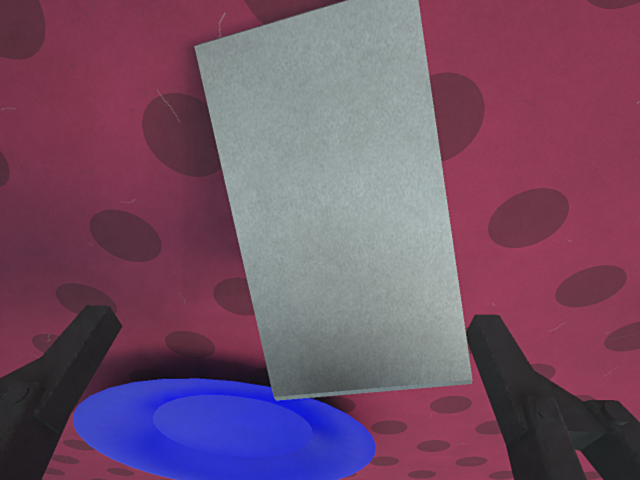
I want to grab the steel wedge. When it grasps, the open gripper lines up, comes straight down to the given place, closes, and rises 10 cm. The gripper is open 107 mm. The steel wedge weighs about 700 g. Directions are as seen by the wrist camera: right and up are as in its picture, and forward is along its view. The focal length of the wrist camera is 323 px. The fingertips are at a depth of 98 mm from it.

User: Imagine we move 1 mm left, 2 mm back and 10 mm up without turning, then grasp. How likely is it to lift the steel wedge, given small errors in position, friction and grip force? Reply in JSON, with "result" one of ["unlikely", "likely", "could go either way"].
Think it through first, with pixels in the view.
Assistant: Open fingertips: [108, 284] and [468, 292]
Their height above the table: 20 mm
Way in: clear.
The fingers overlap it by 27 mm from their tips.
Width at the pads: 47 mm
Once gripped, the pads press on it head-on.
Weight: about 700 g
Center of mass: [344, 231], 21 mm horizontally from the middle of where it's gripped
The pads can hold that.
Answer: {"result": "likely"}

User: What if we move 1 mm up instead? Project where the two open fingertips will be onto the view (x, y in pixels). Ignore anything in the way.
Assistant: [116, 312] and [469, 320]

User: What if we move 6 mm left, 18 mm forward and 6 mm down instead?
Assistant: [132, 320] and [429, 327]
